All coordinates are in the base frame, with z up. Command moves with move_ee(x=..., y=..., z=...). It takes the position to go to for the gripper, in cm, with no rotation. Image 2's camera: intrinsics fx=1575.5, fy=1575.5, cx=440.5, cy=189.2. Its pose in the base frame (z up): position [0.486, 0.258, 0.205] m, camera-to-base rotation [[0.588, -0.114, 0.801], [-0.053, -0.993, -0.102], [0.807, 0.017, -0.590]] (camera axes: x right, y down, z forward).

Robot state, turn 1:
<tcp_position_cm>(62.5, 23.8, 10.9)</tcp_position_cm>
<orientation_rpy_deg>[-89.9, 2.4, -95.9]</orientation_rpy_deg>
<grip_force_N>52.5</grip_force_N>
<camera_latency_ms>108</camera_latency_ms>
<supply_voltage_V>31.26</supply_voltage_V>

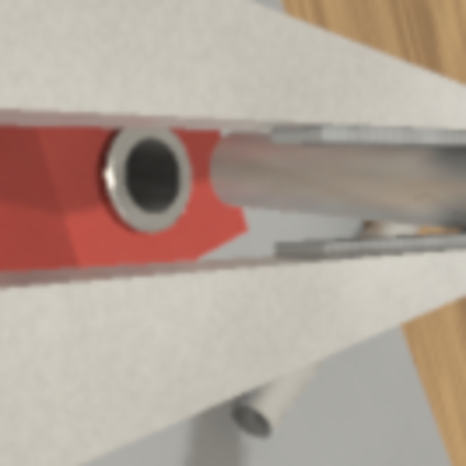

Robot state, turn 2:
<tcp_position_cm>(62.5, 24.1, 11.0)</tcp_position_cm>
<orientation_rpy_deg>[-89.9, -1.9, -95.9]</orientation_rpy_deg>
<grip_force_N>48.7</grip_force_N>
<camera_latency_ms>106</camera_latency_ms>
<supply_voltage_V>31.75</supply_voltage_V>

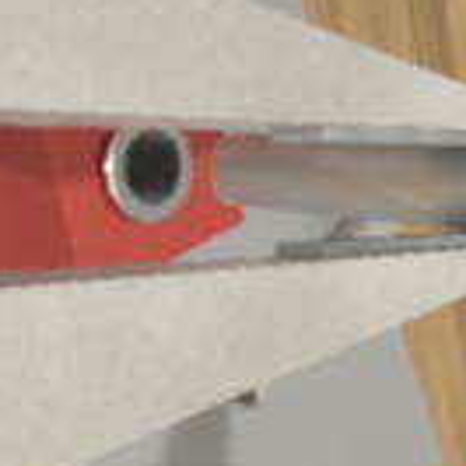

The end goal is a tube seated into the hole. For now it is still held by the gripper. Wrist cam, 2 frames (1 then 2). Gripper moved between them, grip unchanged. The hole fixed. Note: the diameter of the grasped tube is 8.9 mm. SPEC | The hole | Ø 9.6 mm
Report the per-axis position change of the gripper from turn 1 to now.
(0.0, 0.3, 0.1)
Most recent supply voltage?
31.75 V
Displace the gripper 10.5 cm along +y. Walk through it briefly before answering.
Now at (62.5, 24.1, 11.0)
Move by (0.0, 10.5, 0.0)
x: 62.5 + 0.0 = 62.5
y: 24.1 + 10.5 = 34.6
z: 11.0 + 0.0 = 11.0
Final answer: move_ee(x=62.5, y=34.6, z=11.0)
